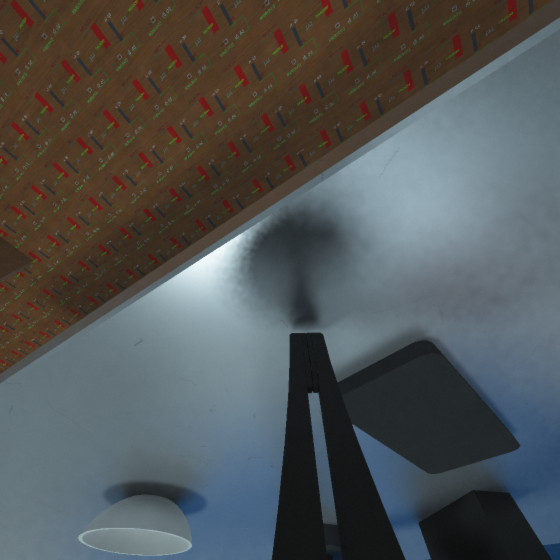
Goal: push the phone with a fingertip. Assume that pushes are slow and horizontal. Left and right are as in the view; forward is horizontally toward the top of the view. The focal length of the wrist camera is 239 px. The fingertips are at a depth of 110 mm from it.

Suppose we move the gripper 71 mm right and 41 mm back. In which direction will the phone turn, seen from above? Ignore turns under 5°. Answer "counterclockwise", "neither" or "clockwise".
clockwise

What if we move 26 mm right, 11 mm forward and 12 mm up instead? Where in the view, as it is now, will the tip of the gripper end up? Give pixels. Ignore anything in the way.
(375, 336)

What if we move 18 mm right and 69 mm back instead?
(328, 415)
